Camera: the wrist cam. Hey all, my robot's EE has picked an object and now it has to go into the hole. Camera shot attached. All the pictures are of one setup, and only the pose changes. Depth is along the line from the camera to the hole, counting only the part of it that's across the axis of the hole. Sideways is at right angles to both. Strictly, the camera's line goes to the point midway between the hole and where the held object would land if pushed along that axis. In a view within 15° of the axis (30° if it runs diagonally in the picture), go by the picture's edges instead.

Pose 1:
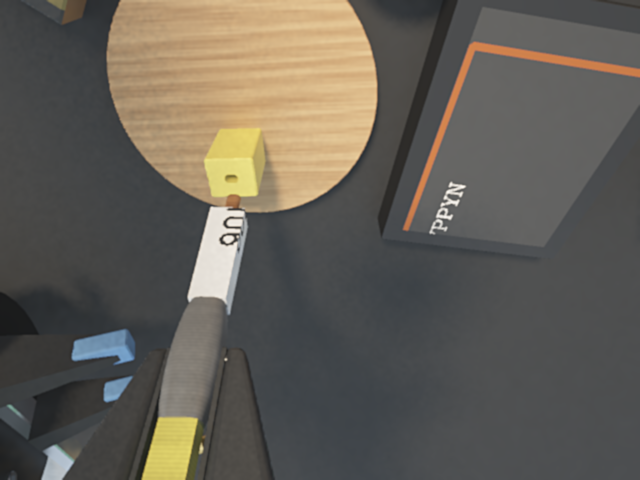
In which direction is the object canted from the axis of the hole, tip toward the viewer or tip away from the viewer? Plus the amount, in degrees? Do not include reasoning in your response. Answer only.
7 degrees toward
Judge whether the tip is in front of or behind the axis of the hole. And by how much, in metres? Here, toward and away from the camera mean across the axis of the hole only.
0.003 m behind
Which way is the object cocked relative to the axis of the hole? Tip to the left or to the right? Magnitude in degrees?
3 degrees left
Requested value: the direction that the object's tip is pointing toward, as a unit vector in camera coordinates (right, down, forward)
[0.01, -0.72, 0.69]

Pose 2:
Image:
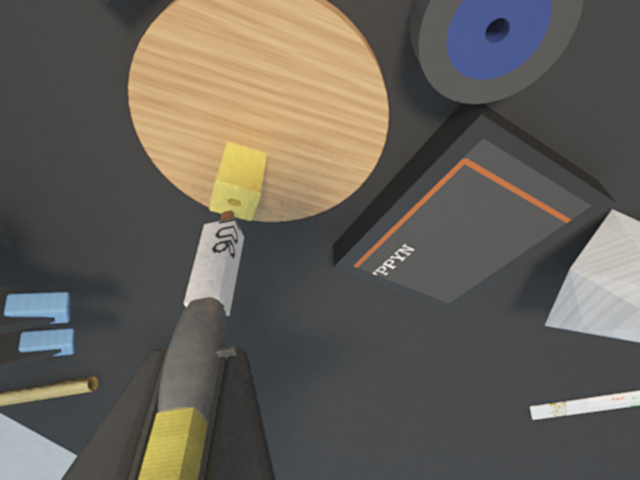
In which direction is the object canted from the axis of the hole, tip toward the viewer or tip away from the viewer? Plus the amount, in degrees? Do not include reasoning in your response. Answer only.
8 degrees away
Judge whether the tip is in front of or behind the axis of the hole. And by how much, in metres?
0.000 m
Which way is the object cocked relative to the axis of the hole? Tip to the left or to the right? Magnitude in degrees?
0 degrees
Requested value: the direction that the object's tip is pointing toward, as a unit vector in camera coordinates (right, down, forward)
[-0.05, -0.63, 0.78]

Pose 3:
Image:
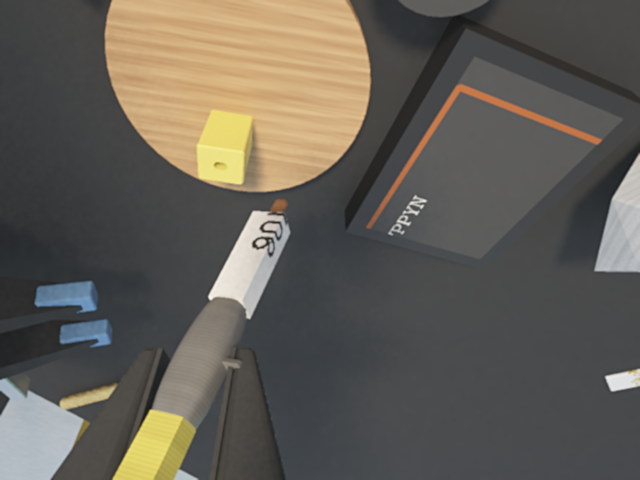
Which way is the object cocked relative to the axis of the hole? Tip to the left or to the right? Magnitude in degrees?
13 degrees right
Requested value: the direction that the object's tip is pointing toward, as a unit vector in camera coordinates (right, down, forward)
[0.25, -0.69, 0.68]

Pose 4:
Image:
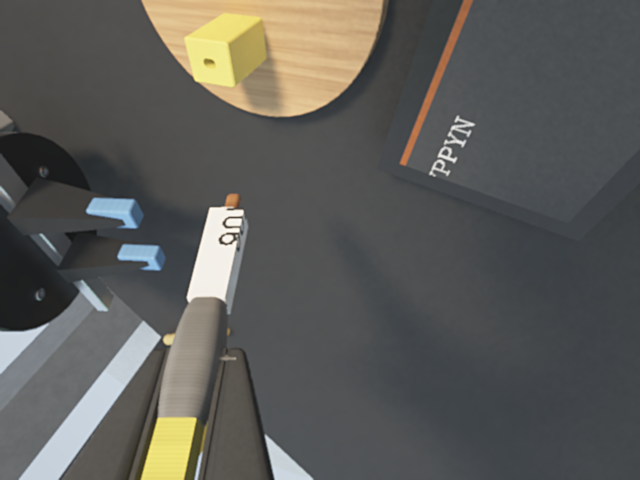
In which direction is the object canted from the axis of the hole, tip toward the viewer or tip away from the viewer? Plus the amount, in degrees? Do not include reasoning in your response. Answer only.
16 degrees away
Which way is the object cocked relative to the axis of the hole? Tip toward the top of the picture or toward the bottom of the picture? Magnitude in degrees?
14 degrees up
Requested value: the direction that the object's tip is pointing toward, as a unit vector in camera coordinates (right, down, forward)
[0.01, -0.72, 0.69]

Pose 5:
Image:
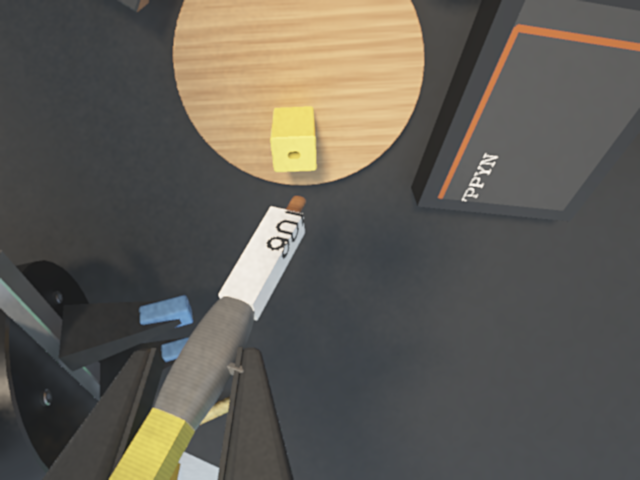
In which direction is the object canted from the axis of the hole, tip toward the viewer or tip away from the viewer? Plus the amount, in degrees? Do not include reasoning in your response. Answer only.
6 degrees toward
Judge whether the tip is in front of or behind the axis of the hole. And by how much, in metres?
0.001 m behind
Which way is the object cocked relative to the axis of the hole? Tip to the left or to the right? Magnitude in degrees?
21 degrees right
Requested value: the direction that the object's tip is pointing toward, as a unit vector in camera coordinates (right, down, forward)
[0.34, -0.70, 0.63]

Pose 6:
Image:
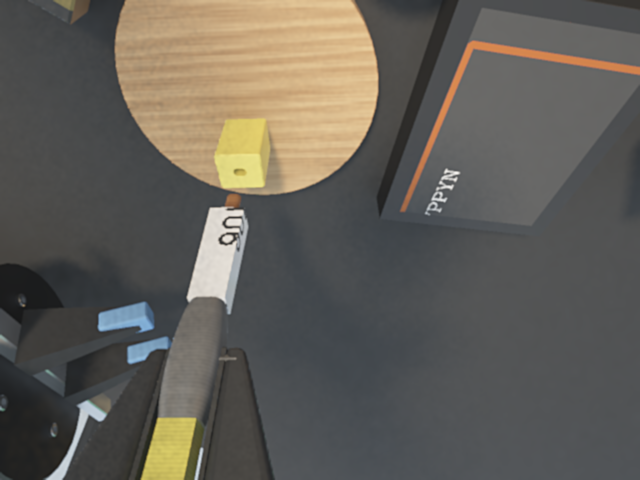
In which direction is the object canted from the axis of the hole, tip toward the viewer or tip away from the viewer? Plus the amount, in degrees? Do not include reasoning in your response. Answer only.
0 degrees
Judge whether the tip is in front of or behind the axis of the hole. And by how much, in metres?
0.000 m
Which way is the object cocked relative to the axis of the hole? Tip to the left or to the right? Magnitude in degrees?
0 degrees
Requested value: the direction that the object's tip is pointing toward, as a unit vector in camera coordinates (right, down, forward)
[0.01, -0.72, 0.69]

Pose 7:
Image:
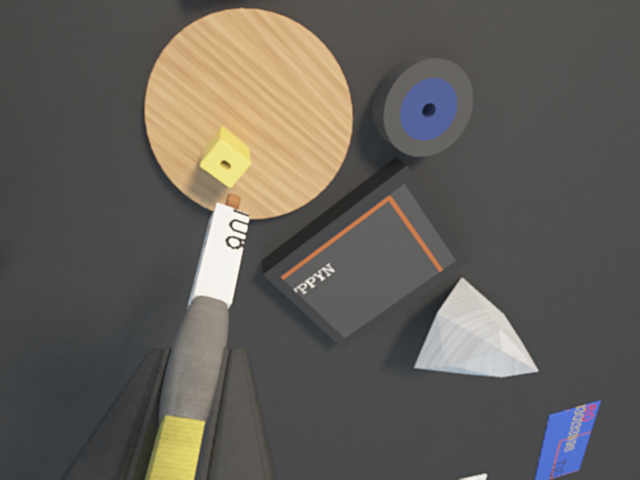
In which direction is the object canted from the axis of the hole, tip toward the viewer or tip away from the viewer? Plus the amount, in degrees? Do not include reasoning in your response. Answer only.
19 degrees toward
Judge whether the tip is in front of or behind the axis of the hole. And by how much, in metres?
0.001 m in front
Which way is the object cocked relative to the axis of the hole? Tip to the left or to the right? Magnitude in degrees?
8 degrees right
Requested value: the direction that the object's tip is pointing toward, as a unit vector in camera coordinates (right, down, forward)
[0.01, -0.72, 0.69]

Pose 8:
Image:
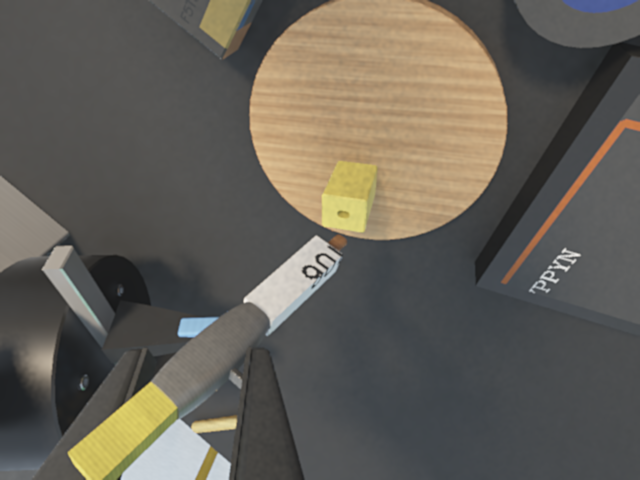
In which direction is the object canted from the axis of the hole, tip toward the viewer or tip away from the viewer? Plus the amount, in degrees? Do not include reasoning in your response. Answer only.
2 degrees away
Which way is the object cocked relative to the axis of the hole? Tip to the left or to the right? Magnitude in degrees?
19 degrees right
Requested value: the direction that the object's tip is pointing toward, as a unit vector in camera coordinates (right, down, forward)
[0.56, -0.46, 0.69]
